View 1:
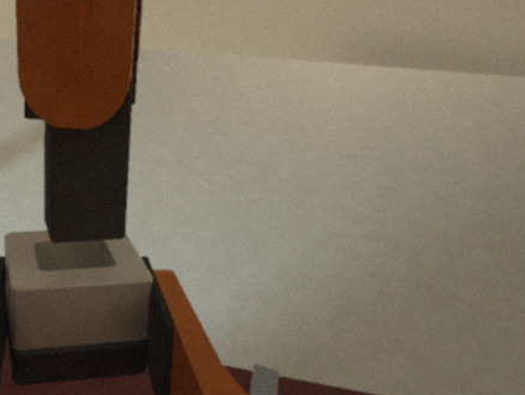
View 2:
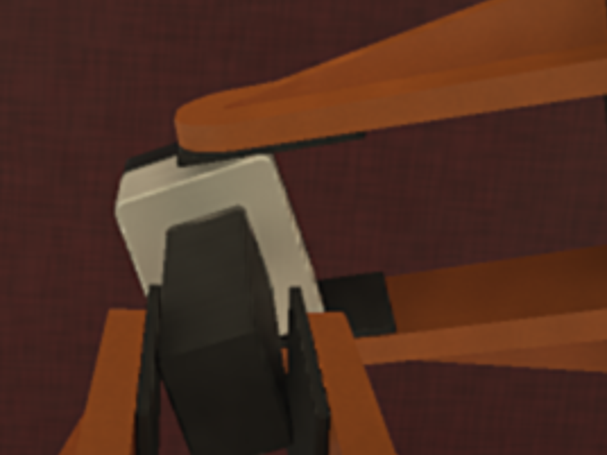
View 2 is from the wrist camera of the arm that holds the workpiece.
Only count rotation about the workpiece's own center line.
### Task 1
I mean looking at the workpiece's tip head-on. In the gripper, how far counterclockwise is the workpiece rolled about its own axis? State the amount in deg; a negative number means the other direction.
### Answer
-20
